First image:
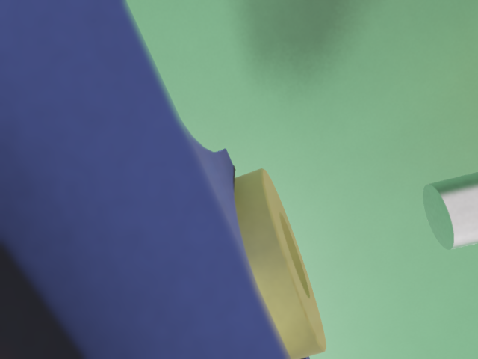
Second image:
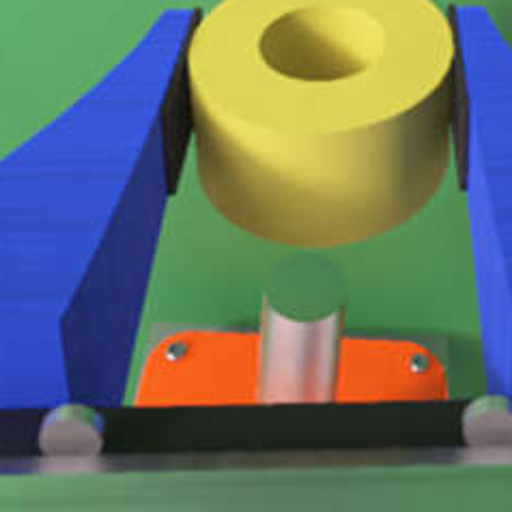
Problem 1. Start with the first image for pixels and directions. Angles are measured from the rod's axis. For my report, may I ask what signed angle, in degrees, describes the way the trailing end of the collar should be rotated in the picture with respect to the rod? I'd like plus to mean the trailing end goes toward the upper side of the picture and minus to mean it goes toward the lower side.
+5°
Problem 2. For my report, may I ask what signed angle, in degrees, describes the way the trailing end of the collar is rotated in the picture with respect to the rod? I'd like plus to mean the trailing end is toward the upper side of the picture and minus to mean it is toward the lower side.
-5°
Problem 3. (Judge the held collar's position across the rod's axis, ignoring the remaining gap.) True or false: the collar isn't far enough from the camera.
True
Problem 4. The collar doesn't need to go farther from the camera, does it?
Yes, it does.
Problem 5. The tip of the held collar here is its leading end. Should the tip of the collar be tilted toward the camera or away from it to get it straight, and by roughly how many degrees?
Away from the camera, 2°
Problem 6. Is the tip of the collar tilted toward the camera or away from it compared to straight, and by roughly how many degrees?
Toward the camera, 2°
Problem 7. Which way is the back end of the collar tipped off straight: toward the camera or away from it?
The back end is tipped away from the camera.
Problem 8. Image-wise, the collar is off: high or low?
Low
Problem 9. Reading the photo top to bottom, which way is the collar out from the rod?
Toward the bottom
